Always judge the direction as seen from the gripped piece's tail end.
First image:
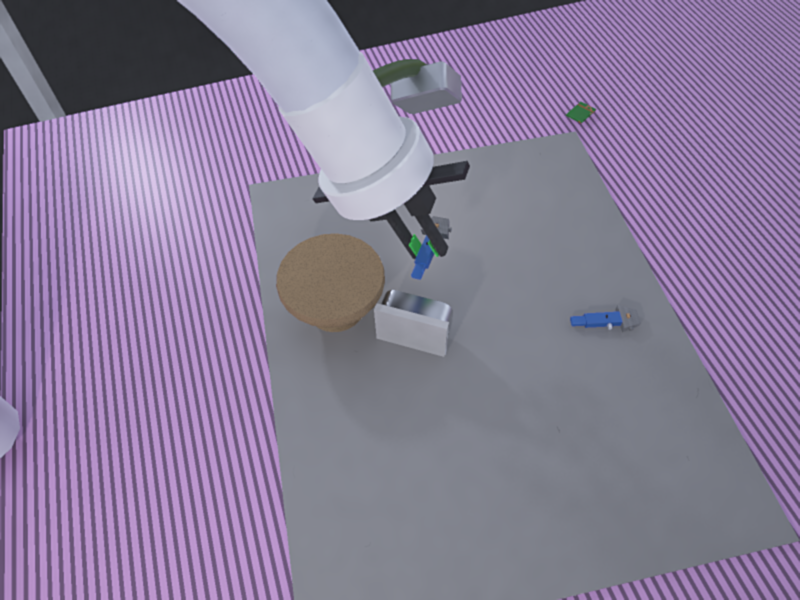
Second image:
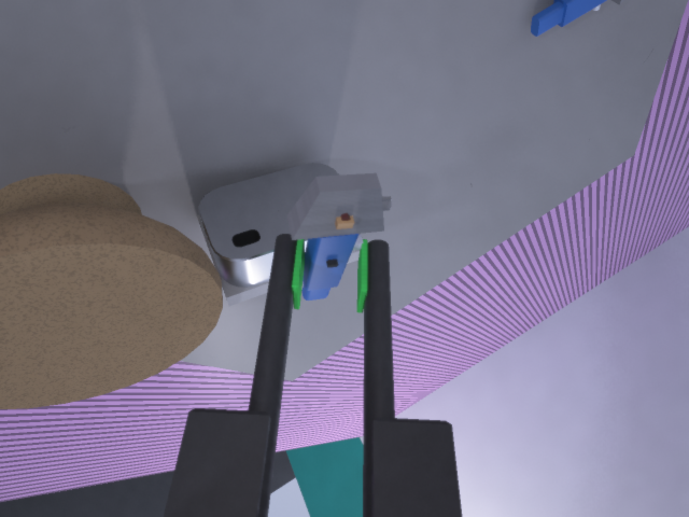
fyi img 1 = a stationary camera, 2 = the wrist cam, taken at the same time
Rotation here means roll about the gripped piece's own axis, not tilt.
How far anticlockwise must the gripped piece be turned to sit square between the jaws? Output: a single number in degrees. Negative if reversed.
-16
